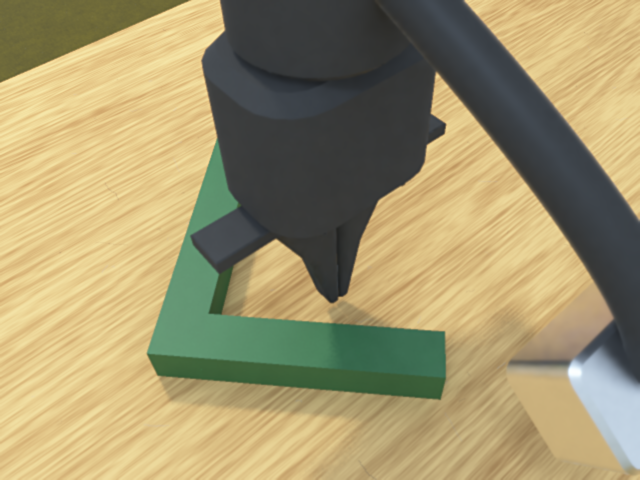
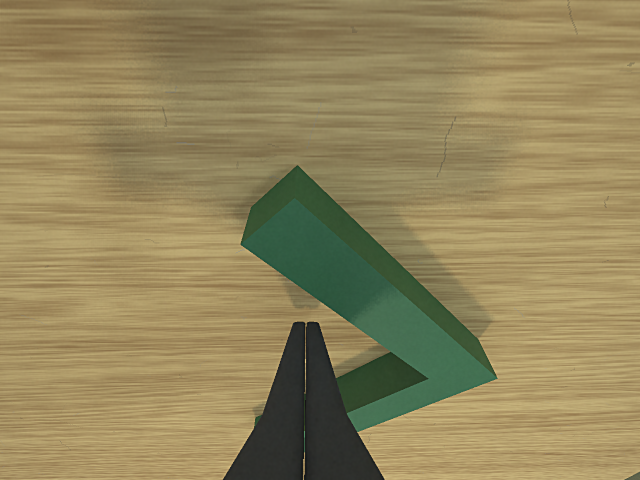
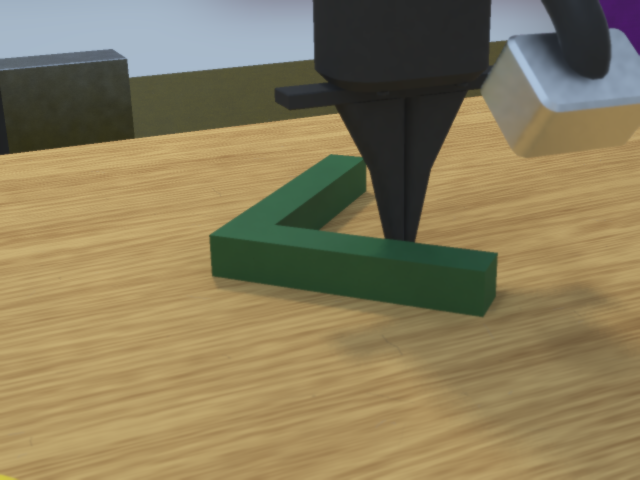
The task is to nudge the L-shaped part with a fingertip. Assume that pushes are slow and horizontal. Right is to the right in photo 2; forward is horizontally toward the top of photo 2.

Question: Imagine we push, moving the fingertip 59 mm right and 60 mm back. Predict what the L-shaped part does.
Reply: It slides along with almost no turn.
